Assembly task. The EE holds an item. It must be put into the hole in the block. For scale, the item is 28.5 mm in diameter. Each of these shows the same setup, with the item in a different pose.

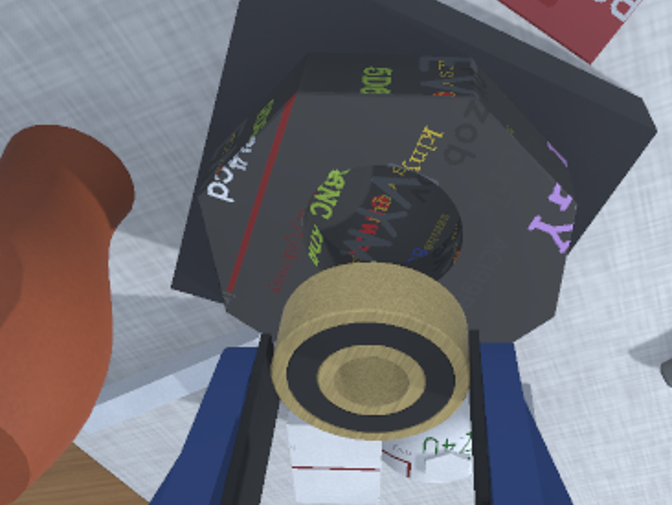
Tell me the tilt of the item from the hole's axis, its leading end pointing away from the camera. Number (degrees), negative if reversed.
0
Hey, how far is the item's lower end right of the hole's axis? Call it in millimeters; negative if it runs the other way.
0.0
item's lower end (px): [375, 334]

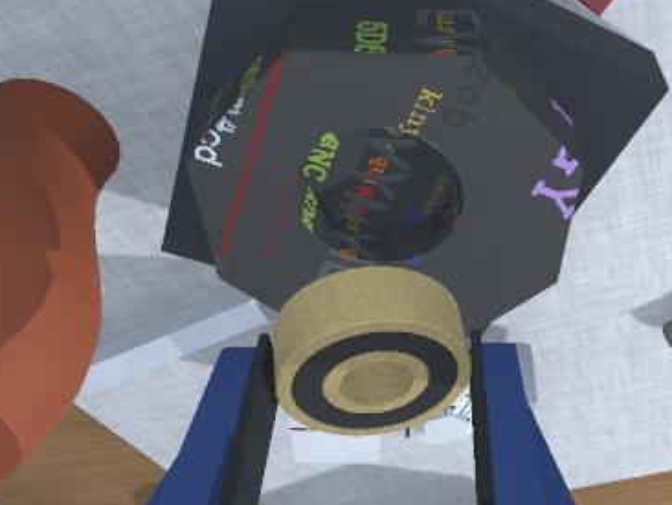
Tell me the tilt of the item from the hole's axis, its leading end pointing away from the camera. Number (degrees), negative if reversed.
-1
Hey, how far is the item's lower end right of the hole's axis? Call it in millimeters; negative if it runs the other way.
-0.3
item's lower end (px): [368, 332]

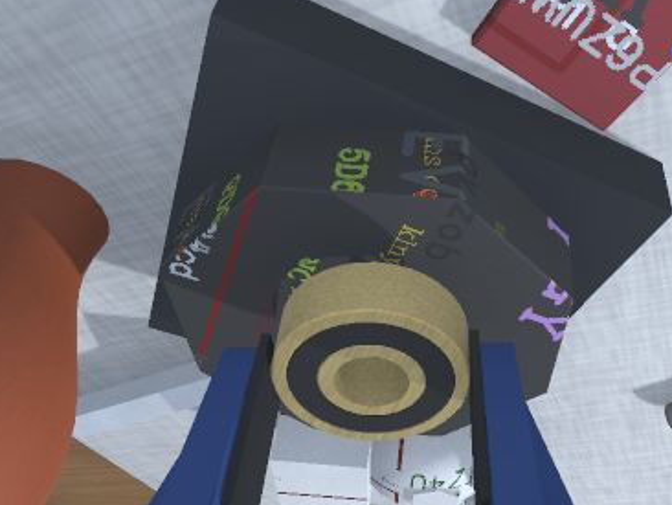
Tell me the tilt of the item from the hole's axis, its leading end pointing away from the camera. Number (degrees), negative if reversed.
8
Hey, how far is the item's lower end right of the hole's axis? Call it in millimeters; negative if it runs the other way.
2.7
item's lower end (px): [375, 334]

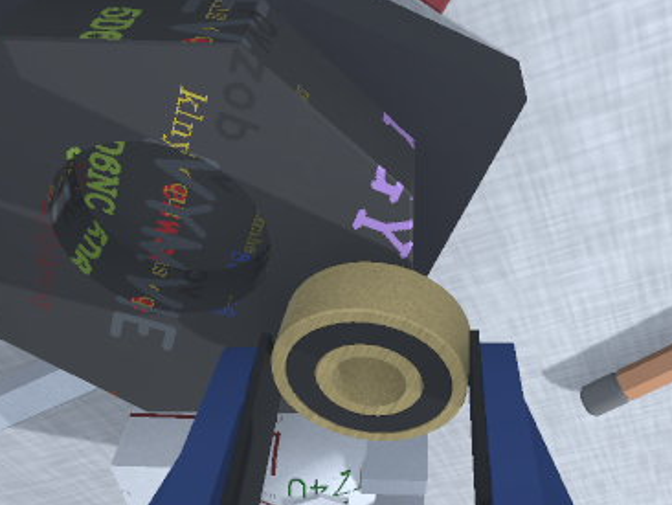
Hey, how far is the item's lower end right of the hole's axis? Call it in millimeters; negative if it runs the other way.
32.7
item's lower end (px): [378, 334]

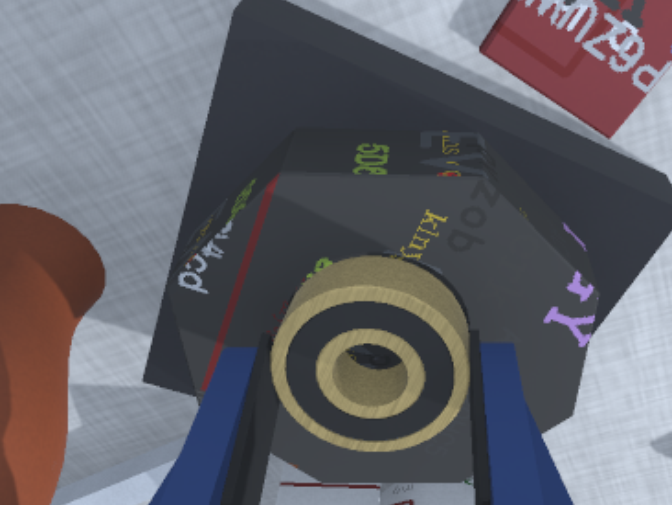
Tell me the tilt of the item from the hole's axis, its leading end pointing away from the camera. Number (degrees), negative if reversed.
9
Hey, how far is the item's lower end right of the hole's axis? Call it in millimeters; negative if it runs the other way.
0.0
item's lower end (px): [377, 340]

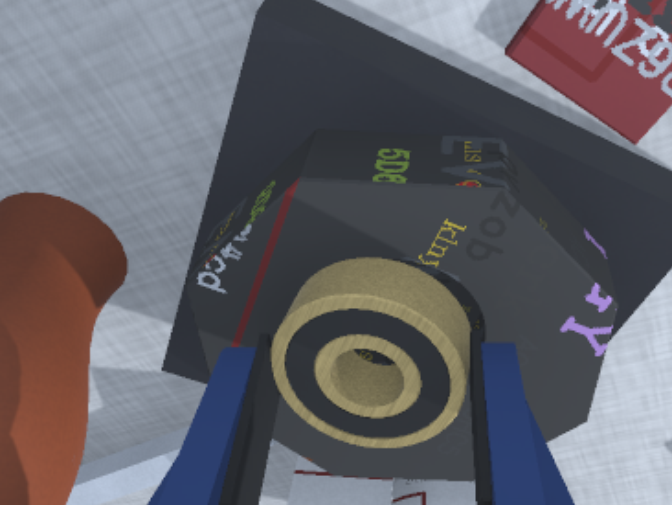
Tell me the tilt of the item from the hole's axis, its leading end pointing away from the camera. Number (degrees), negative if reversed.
5
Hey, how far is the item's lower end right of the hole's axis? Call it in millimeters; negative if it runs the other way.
-2.0
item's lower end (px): [381, 337]

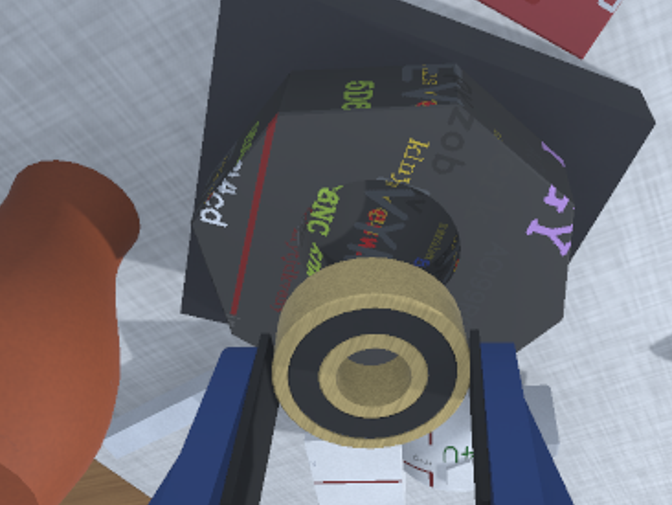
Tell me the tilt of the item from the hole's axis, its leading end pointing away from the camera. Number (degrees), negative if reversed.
10
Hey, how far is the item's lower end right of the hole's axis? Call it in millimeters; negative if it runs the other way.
0.0
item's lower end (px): [371, 338]

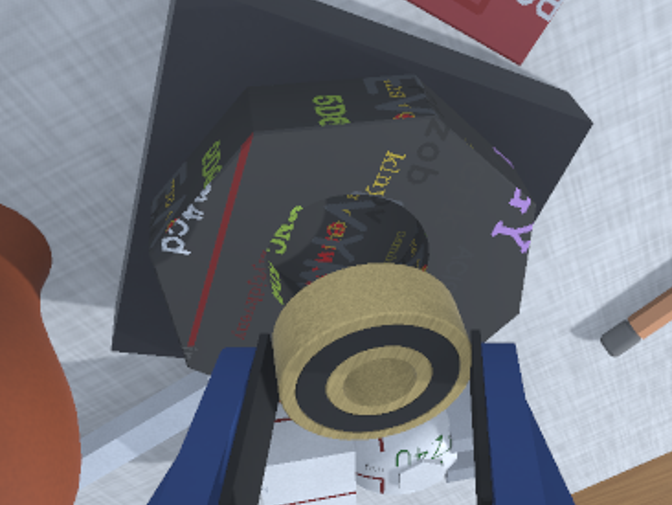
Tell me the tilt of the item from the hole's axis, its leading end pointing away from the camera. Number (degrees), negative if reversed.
-2
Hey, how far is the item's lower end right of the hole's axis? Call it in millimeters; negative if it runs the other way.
0.0
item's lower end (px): [367, 333]
